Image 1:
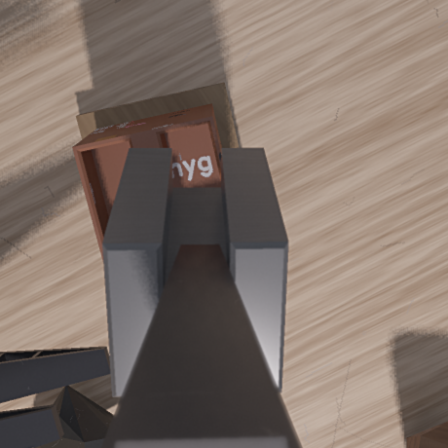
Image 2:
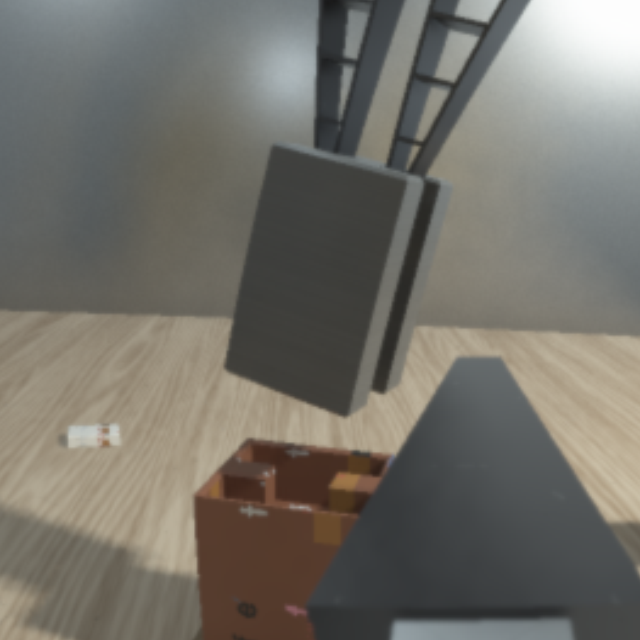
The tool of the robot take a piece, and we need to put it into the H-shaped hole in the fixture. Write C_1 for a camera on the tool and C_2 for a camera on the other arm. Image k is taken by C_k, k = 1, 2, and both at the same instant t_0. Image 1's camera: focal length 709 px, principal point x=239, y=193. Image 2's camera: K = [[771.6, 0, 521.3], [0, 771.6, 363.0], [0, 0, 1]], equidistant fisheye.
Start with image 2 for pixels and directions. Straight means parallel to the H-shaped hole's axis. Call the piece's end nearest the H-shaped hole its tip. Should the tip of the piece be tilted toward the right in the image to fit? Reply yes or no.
yes

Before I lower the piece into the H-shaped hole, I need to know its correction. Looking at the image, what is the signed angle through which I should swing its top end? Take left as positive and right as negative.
10°

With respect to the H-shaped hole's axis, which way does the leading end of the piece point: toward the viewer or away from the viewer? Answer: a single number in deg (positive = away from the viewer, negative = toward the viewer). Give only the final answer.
4

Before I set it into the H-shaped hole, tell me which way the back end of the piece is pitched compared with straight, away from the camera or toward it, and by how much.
Toward the camera by 4°

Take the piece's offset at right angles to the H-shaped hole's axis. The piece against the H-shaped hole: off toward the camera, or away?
away

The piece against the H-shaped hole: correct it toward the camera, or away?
toward the camera

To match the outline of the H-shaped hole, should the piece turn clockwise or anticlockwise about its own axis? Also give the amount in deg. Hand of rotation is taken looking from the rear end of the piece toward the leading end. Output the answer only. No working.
13° anticlockwise

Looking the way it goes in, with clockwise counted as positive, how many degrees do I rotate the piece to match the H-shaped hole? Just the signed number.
-13
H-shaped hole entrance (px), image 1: x=159, y=200
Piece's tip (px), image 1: x=197, y=208
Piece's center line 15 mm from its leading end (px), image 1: x=197, y=228
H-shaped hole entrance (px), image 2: x=301, y=473
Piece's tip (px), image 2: x=314, y=380
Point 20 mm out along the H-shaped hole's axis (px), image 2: x=302, y=409
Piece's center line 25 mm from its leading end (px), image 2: x=332, y=302
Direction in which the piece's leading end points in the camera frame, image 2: [-0.28, 0.93, 0.24]
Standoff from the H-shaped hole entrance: 25.1 mm
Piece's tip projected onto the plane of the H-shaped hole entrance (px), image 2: x=312, y=457
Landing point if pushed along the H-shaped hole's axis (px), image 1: x=198, y=192
